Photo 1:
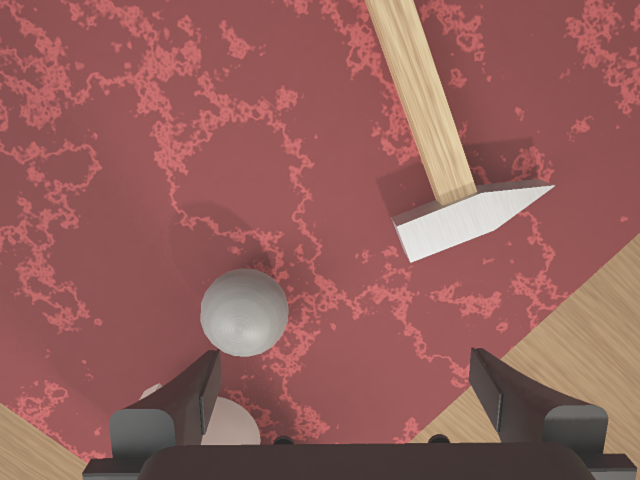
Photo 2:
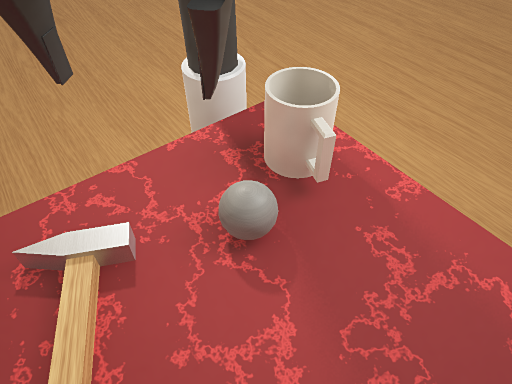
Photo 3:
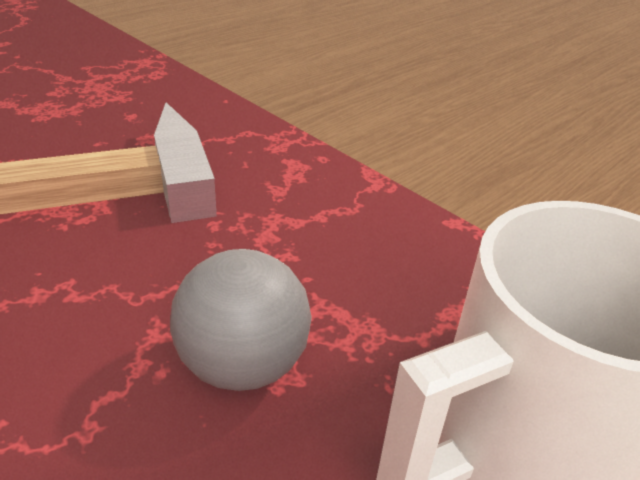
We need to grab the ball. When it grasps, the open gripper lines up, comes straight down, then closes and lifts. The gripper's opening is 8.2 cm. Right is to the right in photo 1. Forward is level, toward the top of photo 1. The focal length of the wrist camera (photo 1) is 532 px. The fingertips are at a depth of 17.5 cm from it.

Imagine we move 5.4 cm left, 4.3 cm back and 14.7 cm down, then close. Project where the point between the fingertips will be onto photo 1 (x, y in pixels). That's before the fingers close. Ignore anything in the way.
[243, 310]

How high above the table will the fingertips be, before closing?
2.8 cm

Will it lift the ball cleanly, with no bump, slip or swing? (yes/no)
yes
